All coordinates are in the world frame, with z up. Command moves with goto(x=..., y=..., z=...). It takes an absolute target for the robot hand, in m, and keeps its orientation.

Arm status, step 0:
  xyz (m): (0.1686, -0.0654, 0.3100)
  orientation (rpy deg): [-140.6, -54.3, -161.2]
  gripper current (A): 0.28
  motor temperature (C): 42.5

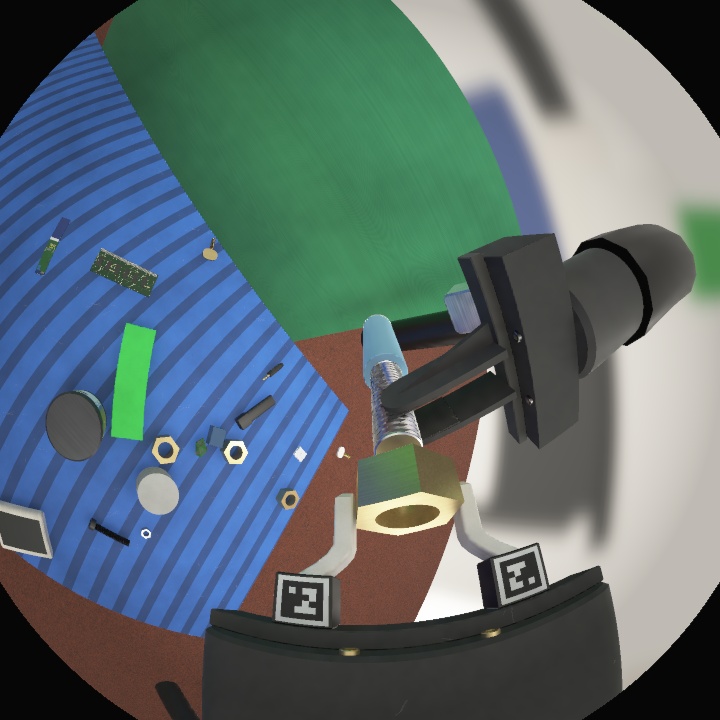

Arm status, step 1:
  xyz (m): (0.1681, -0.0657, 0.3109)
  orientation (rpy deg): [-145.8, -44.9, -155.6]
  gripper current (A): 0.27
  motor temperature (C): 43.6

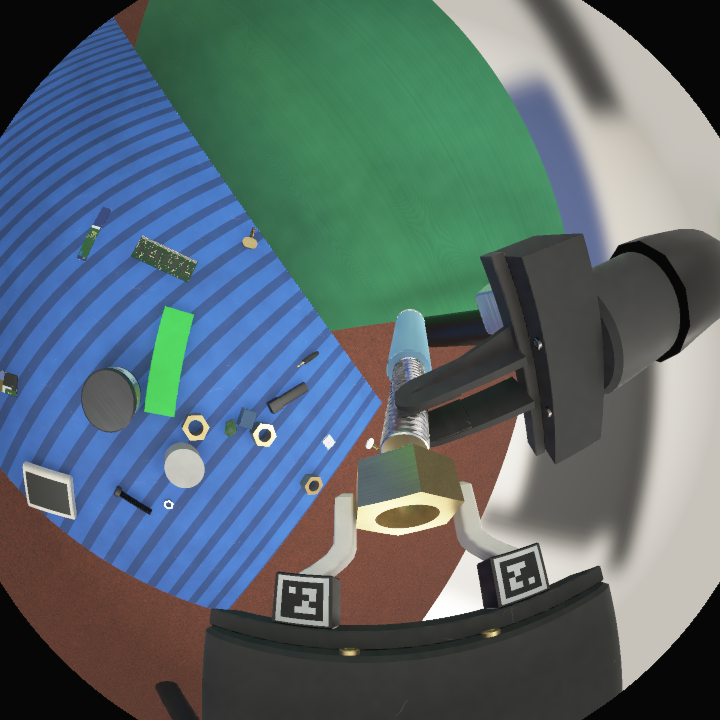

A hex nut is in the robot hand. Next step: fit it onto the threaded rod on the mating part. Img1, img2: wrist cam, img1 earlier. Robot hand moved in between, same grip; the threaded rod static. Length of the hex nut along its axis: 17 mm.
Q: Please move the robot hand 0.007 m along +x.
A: goto(x=0.1751, y=-0.0657, z=0.3109)
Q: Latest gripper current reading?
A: 0.27 A
